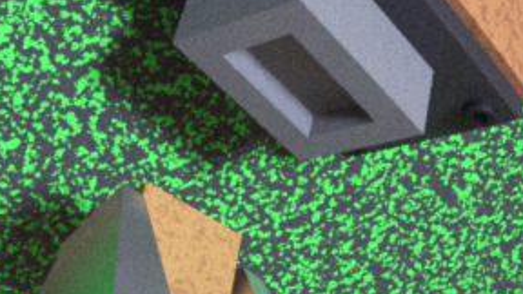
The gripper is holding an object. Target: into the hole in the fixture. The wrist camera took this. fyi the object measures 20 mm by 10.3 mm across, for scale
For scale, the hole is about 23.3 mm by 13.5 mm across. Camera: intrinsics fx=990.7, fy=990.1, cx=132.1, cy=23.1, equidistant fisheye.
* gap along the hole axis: 16.1 mm

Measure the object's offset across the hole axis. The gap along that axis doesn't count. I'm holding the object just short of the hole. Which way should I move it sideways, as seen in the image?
Right.

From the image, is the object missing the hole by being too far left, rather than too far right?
Yes

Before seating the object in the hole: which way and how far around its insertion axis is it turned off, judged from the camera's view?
counterclockwise 12.4°

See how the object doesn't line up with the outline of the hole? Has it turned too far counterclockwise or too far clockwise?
counterclockwise
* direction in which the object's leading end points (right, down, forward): [0.21, -0.72, 0.66]
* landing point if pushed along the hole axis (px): [202, 140]
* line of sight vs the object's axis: 59.0 degrees
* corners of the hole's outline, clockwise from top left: [221, 55], [291, 33], [375, 121], [307, 137]

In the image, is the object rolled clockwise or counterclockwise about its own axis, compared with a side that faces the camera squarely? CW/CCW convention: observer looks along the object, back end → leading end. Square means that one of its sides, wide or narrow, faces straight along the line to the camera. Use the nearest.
clockwise
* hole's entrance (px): [300, 89]

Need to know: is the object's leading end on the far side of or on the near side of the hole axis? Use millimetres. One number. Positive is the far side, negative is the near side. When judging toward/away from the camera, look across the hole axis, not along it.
23.1

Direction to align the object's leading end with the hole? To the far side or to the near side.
near side
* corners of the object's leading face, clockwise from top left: [111, 201], [146, 180], [241, 234], [204, 252]
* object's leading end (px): [177, 218]

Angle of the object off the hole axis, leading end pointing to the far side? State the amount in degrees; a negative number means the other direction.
4.9

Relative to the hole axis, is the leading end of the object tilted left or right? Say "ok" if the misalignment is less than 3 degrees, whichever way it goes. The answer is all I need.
left

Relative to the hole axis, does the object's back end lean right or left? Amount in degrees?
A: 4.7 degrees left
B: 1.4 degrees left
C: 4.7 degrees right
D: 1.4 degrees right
C
